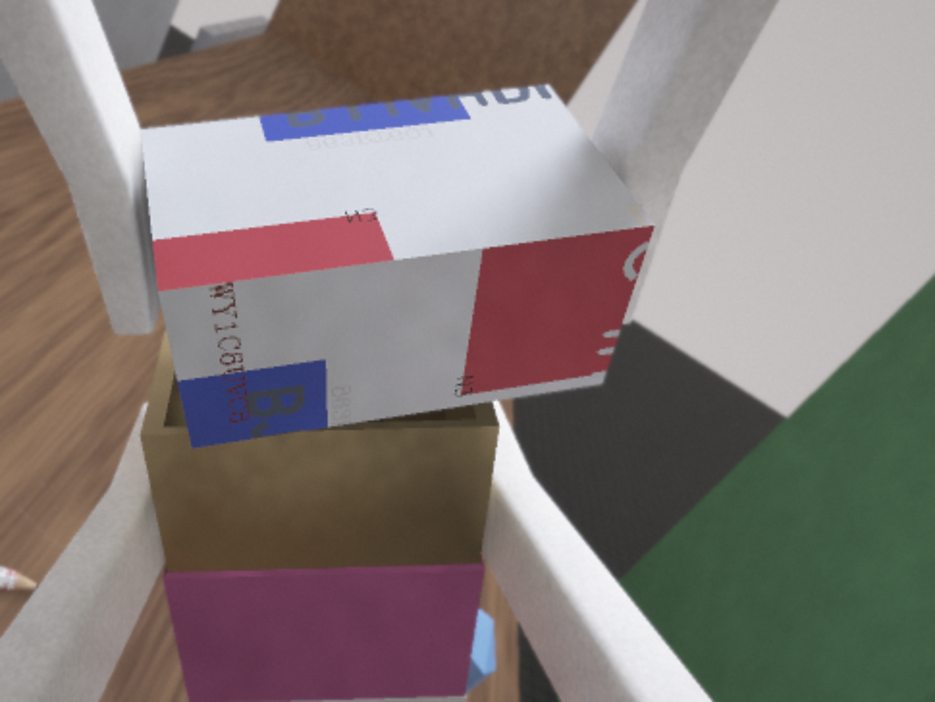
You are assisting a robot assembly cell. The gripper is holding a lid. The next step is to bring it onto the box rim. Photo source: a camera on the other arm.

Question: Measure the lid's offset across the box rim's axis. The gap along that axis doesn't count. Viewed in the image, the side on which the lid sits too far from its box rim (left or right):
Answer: Right
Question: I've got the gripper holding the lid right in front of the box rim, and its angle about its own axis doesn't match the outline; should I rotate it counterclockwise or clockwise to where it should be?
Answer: Rotate it 10° clockwise.
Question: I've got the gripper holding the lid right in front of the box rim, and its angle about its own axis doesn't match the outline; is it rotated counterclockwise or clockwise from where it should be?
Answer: It's rotated 10° counterclockwise from where it should be.
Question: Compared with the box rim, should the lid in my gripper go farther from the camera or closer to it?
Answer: It should go closer to the camera.
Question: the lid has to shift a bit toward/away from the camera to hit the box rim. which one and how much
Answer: toward, 0.7 mm
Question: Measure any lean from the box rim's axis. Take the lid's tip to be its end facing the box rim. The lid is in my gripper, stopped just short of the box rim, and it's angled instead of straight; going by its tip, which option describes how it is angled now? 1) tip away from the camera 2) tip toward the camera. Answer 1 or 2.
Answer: 1
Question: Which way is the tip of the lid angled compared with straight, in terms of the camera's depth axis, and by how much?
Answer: Away from the camera, 10°
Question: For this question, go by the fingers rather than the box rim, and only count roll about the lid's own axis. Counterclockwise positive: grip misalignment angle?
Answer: +10°
